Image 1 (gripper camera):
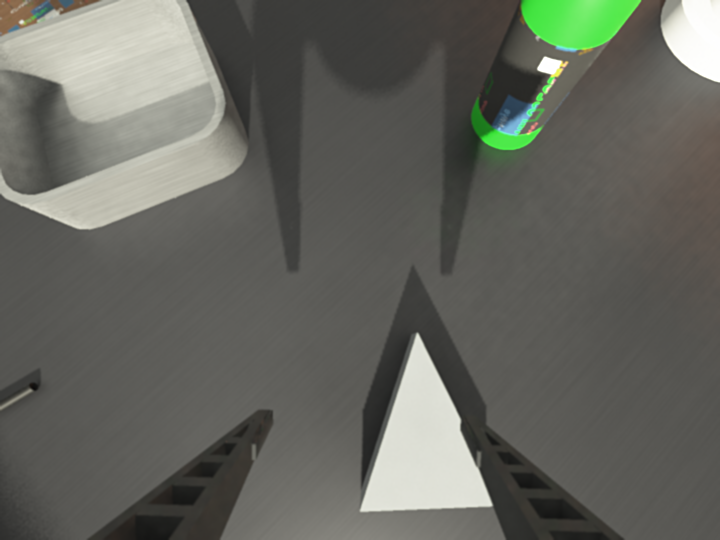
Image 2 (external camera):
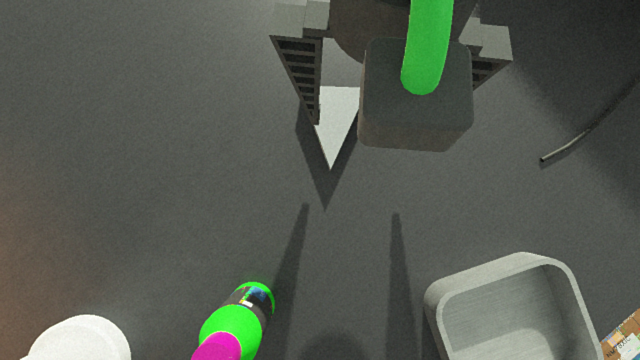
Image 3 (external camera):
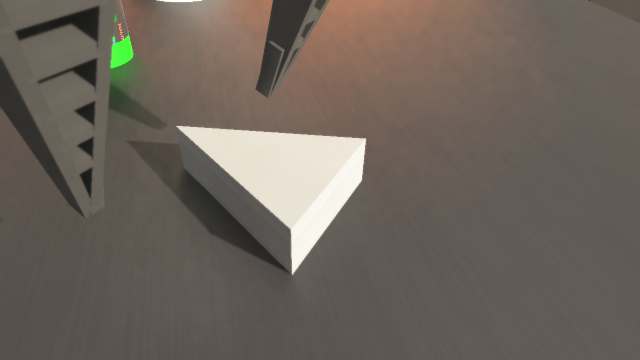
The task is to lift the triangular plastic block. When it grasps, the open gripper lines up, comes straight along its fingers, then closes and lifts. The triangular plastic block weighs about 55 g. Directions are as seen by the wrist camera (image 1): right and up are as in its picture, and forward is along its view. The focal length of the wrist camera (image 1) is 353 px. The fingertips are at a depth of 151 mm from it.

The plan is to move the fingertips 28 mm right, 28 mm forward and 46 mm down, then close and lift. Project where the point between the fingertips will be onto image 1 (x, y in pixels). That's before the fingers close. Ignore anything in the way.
(421, 486)

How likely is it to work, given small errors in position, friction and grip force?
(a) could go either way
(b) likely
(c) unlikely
b
